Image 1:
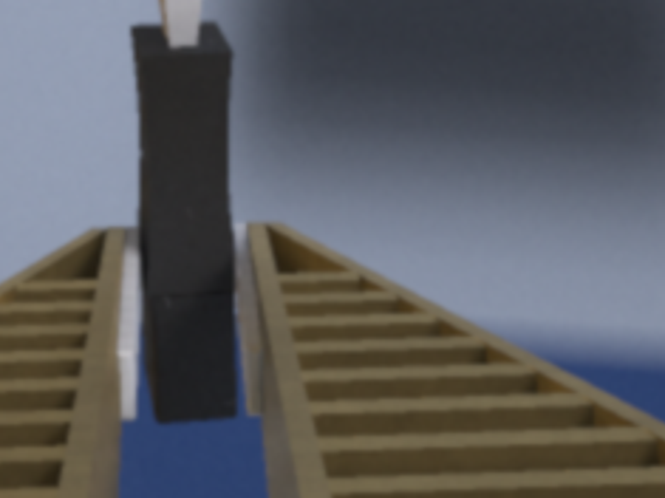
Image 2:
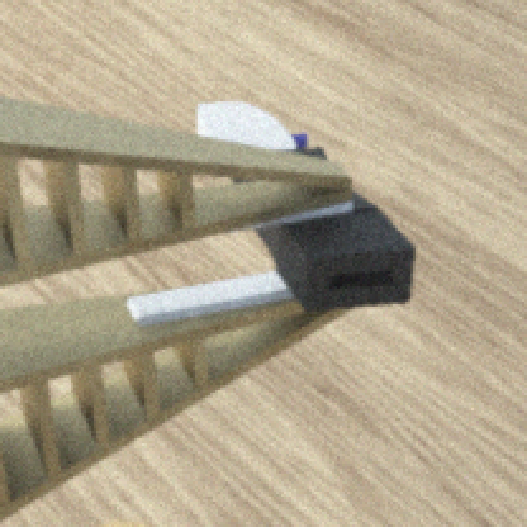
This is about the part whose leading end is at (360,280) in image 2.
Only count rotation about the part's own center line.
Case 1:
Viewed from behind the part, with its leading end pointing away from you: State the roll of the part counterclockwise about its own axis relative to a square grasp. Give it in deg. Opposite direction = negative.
6
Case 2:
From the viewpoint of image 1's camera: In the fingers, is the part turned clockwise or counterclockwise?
counterclockwise
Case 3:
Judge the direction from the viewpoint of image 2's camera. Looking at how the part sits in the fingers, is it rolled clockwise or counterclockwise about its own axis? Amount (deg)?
6 degrees clockwise
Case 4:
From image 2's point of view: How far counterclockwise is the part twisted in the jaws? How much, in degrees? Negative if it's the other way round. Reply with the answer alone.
-6
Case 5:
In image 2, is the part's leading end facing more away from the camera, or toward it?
toward
